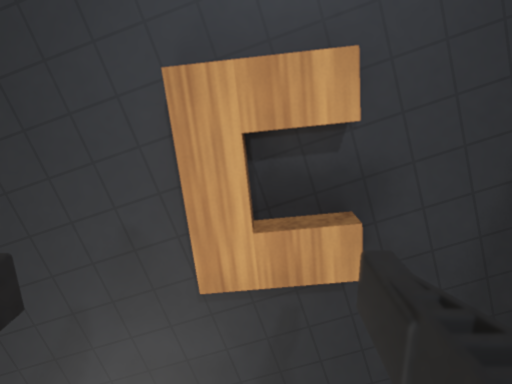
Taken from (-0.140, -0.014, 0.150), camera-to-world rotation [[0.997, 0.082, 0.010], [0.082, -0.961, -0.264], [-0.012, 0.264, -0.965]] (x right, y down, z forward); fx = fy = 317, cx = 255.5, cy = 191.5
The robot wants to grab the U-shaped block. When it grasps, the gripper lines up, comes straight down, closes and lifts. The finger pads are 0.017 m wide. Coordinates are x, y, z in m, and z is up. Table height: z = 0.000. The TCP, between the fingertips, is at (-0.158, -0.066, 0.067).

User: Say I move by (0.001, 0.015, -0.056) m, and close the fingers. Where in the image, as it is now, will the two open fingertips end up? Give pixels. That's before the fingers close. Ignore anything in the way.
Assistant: (108, 186) and (330, 184)

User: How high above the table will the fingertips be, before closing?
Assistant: 0.011 m

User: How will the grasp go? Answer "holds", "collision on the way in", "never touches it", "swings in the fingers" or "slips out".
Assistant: holds

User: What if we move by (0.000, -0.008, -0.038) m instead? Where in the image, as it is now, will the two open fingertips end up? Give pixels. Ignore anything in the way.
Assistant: (87, 251) and (327, 249)

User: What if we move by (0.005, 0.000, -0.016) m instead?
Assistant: (67, 259) and (359, 257)
